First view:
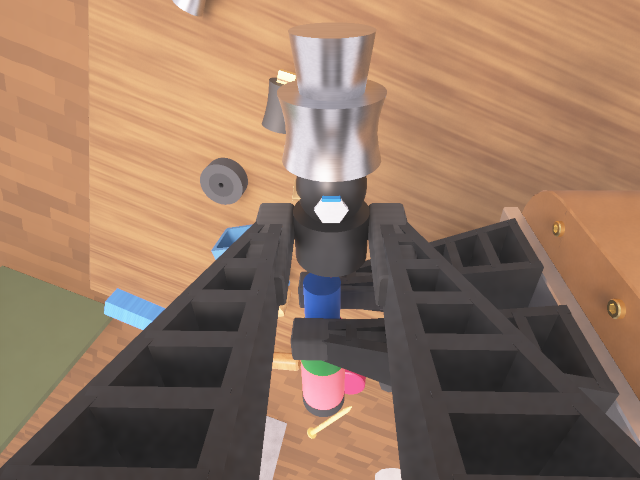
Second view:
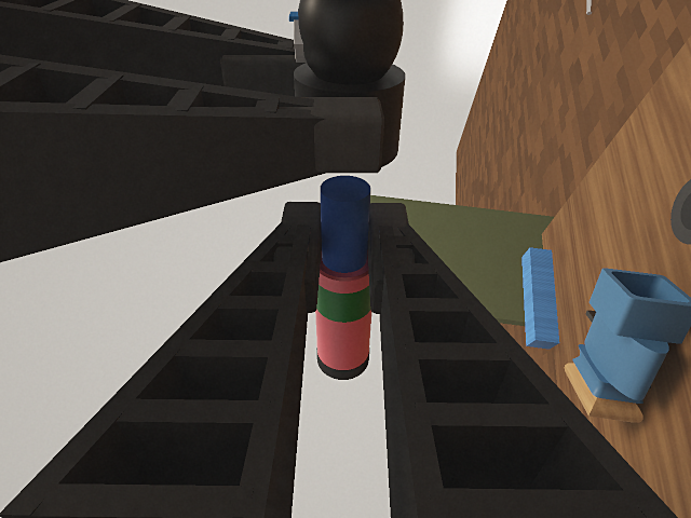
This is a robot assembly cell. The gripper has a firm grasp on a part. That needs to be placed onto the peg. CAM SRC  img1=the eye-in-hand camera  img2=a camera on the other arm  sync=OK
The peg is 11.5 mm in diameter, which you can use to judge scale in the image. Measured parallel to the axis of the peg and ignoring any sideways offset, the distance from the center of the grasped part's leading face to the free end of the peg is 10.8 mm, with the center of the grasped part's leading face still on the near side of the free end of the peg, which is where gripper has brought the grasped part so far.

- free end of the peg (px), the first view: [321, 282]
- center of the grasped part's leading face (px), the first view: [331, 254]
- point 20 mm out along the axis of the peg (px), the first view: [321, 228]
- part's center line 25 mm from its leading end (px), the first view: [331, 176]
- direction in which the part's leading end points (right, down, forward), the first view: [0.01, 0.80, 0.60]
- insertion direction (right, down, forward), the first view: [0.01, 0.80, 0.60]
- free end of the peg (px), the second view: [345, 188]
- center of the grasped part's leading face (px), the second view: [348, 149]
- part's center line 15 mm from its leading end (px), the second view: [349, 73]
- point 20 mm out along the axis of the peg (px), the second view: [346, 99]
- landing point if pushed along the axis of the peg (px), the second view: [347, 194]
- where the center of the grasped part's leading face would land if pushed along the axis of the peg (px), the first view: [330, 281]

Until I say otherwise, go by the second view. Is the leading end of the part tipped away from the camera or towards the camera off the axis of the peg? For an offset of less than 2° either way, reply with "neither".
neither

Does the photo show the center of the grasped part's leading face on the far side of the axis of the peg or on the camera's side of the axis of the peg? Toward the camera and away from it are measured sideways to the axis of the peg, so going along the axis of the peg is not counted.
camera's side

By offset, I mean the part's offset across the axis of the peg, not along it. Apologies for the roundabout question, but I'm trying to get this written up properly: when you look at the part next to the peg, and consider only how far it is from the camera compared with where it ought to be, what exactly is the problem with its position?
It's too close to the camera
